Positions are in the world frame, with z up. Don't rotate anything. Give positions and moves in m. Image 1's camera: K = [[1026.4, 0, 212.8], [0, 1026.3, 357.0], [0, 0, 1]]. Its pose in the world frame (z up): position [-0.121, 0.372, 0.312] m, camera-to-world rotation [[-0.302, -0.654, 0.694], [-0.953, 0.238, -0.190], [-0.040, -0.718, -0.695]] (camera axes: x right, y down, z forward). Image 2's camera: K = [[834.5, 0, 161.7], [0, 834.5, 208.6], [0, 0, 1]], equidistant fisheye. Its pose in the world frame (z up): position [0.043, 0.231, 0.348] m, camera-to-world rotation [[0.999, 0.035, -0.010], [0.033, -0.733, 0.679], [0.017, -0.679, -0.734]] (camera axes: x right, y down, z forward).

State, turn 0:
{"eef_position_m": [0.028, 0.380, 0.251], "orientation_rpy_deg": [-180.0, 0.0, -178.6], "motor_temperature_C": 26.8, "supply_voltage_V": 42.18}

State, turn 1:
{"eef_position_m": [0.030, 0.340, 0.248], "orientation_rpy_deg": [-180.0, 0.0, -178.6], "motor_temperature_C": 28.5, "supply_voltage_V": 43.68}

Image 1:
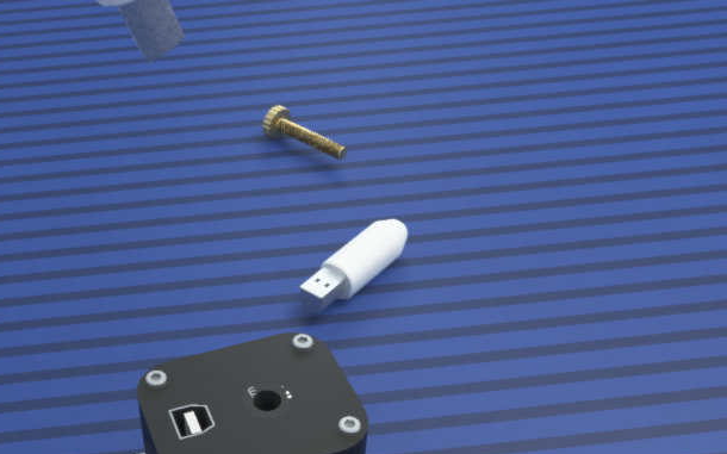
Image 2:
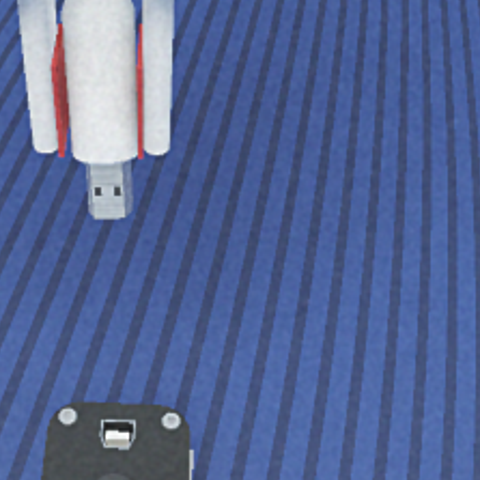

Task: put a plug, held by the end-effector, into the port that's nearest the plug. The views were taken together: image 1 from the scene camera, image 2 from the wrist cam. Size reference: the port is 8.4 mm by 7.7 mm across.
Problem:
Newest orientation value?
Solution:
[-180.0, 0.0, -178.6]
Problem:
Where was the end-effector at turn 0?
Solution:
[0.028, 0.380, 0.251]
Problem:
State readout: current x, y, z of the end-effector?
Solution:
[0.030, 0.340, 0.248]
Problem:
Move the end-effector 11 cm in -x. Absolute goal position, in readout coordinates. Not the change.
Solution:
[-0.080, 0.340, 0.248]
